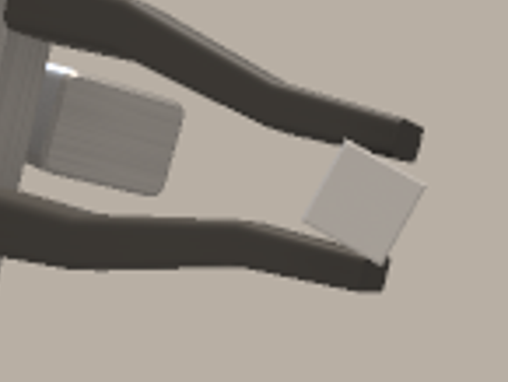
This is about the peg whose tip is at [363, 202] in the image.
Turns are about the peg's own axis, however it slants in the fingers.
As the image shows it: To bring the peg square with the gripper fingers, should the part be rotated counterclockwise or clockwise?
counterclockwise
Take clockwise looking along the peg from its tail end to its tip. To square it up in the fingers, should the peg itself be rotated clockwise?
yes
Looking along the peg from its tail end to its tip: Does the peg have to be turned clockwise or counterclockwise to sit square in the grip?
clockwise
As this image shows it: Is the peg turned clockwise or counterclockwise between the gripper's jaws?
clockwise
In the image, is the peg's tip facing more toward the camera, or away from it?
toward
